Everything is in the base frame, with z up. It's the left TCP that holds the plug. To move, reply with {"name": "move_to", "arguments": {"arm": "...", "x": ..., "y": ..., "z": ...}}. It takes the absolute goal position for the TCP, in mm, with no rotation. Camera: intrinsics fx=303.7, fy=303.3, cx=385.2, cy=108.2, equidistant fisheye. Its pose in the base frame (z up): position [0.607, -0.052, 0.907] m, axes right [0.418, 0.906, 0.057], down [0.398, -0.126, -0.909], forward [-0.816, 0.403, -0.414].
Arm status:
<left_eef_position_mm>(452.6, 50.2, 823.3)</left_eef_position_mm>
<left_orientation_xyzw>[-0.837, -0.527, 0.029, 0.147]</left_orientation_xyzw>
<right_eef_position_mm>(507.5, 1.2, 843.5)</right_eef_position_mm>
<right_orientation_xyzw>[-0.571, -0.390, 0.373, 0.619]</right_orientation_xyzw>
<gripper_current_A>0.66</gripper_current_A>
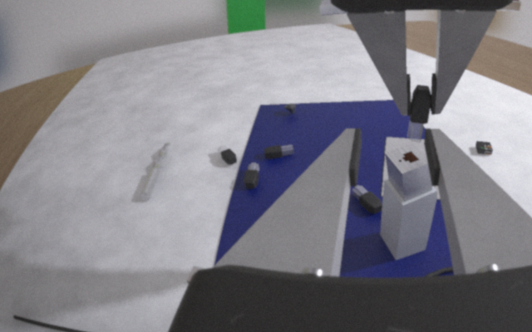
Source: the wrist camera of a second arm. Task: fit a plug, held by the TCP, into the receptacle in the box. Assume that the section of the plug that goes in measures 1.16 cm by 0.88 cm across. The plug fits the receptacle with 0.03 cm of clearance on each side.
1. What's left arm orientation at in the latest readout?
[-0.837, -0.527, 0.029, 0.147]

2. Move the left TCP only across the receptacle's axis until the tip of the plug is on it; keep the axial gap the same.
{"name": "move_to", "arguments": {"arm": "left", "x": 452.5, "y": 45.9, "z": 822.6}}
